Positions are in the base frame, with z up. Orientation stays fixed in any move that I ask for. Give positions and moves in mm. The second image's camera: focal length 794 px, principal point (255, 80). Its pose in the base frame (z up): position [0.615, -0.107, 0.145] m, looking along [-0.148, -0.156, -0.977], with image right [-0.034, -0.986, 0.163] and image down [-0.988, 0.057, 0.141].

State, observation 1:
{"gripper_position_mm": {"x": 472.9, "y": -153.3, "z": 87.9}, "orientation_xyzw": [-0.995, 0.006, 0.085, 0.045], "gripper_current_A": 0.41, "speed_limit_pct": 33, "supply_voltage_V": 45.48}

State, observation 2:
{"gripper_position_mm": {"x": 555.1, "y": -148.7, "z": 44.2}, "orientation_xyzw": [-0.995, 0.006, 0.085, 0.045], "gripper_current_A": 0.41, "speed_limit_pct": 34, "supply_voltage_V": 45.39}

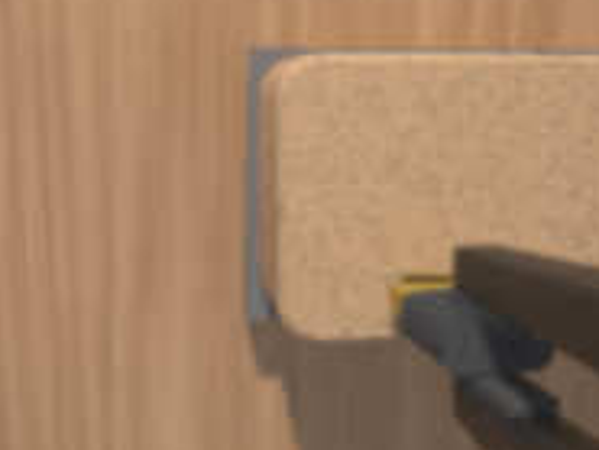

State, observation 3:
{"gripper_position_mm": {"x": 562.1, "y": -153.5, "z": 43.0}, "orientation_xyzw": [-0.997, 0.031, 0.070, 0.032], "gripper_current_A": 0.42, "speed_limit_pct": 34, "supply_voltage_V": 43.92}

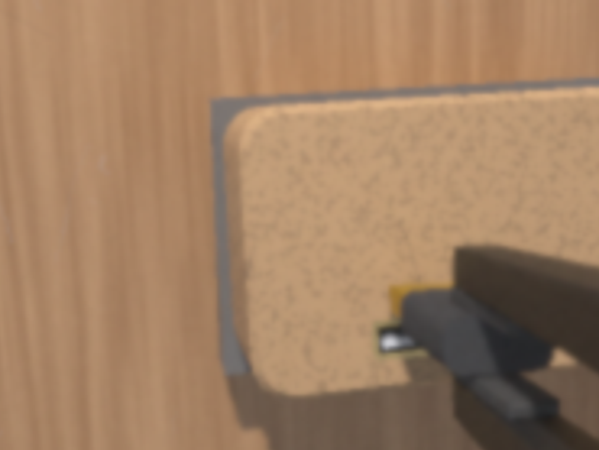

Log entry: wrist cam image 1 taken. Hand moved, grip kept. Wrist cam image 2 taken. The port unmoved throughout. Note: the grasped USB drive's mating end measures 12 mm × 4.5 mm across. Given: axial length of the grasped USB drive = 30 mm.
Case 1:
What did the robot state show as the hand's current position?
{"x": 562.1, "y": -153.5, "z": 43.0}

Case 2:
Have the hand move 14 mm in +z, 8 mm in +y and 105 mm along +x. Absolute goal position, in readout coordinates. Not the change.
{"x": 667.1, "y": -145.5, "z": 57.0}

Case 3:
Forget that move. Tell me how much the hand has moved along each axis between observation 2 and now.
{"x": 7.0, "y": -4.8, "z": -1.2}
